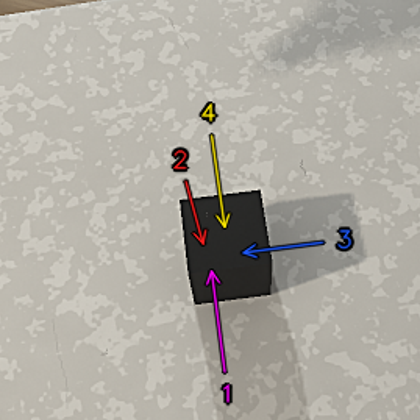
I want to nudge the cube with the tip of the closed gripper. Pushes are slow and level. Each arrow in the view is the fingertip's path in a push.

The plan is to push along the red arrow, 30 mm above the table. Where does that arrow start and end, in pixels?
From (185, 181) to (203, 243)

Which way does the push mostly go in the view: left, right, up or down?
down

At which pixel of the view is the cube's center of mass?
(226, 248)

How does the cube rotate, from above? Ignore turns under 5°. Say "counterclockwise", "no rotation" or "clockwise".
counterclockwise
